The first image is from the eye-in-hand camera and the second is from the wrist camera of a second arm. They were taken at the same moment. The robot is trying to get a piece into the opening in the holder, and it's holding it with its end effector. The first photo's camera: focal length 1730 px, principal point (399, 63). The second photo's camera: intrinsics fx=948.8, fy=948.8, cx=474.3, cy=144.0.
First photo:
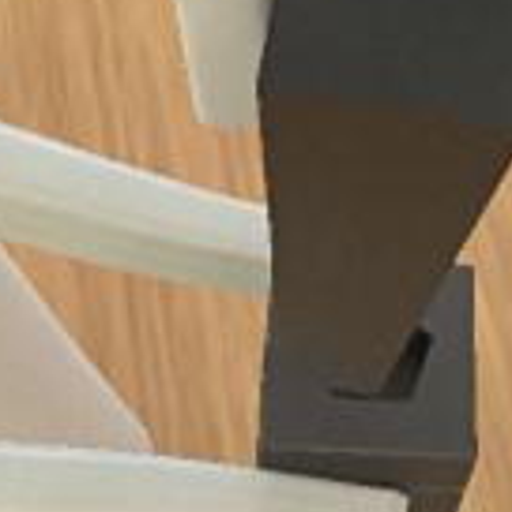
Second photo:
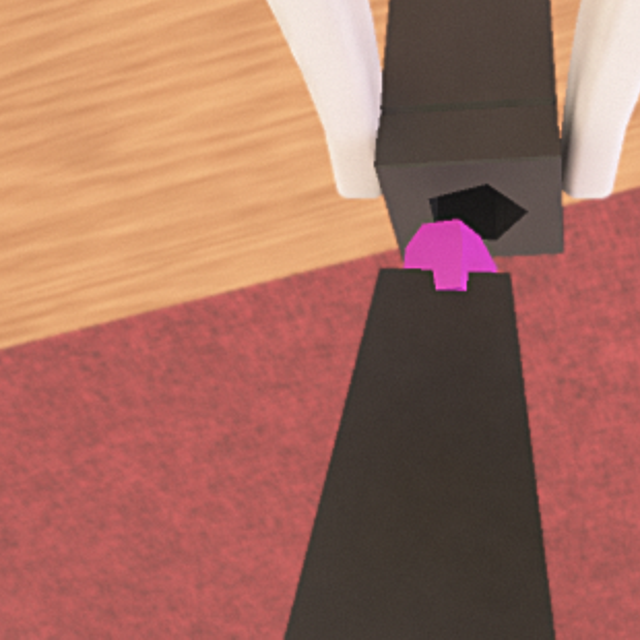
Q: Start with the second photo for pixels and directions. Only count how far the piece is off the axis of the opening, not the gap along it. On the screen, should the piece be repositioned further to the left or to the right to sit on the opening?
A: It should be repositioned further to the right.

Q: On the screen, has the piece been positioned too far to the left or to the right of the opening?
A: It has been positioned too far to the left.

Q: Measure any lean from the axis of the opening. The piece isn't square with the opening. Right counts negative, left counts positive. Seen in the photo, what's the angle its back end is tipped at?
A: 2°

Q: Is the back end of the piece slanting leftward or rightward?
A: It slants leftward.

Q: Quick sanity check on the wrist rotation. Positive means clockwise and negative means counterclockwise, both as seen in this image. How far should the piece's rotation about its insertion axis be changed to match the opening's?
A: -7°

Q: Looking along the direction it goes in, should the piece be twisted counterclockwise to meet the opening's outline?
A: Yes.

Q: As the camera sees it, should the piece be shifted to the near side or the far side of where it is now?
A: the far side

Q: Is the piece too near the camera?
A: Yes
